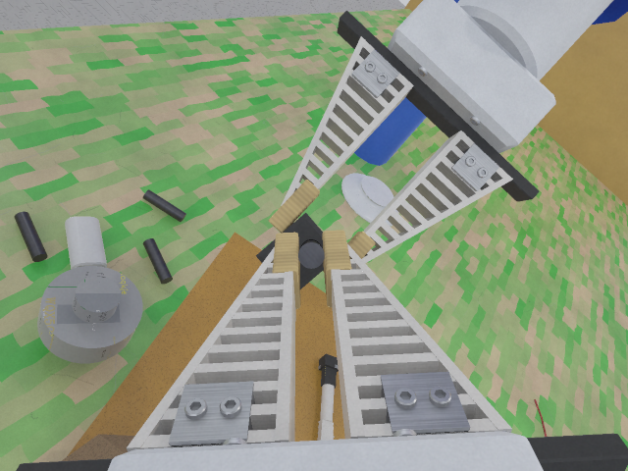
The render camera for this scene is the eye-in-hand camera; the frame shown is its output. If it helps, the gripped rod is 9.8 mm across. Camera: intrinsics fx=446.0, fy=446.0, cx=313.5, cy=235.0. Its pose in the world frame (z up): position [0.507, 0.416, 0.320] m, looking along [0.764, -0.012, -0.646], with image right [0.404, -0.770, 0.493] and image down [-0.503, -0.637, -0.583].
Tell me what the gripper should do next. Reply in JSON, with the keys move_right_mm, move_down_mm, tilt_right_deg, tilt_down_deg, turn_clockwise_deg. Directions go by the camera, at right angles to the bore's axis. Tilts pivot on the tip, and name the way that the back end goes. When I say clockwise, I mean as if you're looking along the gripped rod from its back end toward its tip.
{"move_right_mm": 0.0, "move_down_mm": -0.1, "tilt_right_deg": 0, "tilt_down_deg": 0, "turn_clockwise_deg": 0}
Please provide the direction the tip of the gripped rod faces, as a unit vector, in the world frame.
[0.76, 0.00, -0.64]
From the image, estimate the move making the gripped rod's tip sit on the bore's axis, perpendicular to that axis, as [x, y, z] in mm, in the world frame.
[0.0, 0.0, 0.0]
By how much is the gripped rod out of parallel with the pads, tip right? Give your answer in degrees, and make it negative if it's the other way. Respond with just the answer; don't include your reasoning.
0.0
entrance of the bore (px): (311, 250)
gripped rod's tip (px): (311, 250)
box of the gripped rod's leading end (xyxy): [300, 240, 321, 261]
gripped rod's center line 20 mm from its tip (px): (311, 253)
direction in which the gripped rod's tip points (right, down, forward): [-0.01, -0.01, 1.00]
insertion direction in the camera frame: [-0.01, -0.01, 1.00]
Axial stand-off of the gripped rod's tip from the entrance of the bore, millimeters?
Can't tell exactly when looking along the axis: about 0 to 20 mm. A side view would settle it.
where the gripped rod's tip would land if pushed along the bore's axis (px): (311, 250)
